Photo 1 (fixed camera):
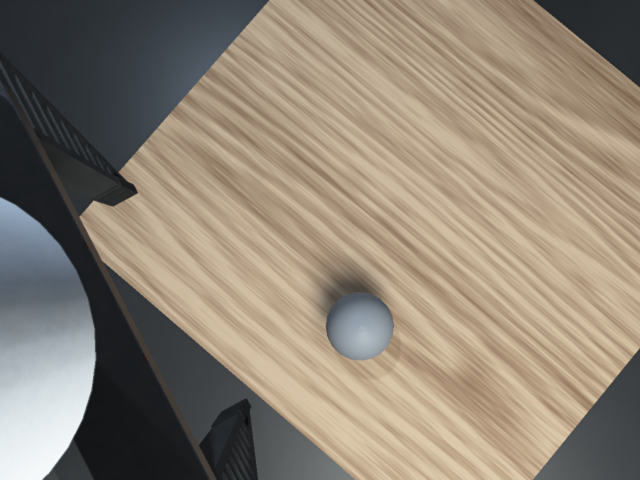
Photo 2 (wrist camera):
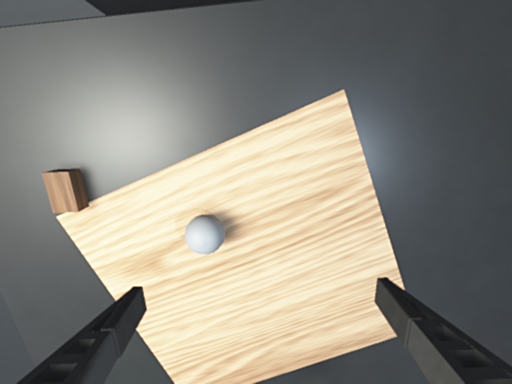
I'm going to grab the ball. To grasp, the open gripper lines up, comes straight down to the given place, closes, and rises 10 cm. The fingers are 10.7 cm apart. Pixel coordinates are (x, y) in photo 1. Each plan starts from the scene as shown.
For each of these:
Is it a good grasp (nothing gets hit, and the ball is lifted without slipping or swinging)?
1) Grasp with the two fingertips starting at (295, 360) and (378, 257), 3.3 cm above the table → No
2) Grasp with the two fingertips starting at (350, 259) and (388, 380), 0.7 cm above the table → Yes
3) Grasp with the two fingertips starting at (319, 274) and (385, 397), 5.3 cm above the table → No
